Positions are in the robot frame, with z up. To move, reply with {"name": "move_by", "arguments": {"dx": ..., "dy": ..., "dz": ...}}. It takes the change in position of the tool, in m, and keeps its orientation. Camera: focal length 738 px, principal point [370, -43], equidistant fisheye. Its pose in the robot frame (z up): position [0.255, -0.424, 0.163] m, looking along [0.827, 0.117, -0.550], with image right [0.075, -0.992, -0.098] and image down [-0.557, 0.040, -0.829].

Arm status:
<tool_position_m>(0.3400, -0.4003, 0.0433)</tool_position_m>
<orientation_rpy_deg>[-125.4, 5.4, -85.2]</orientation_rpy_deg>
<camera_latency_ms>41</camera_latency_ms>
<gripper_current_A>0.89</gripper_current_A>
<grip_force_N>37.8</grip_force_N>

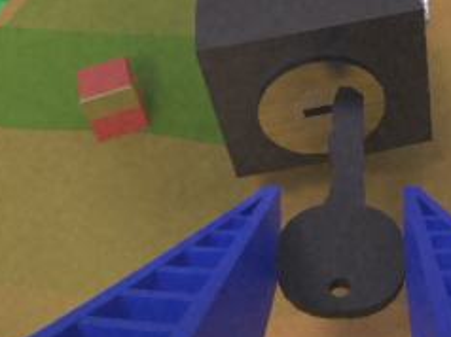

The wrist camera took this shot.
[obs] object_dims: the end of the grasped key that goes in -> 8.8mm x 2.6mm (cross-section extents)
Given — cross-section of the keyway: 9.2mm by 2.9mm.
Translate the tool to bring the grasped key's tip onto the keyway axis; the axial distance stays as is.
{"name": "move_by", "arguments": {"dx": -0.0015, "dy": 0.0058, "dz": -0.0081}}
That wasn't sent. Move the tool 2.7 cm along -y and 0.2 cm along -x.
{"name": "move_by", "arguments": {"dx": -0.0020, "dy": -0.0270, "dz": 0.0000}}
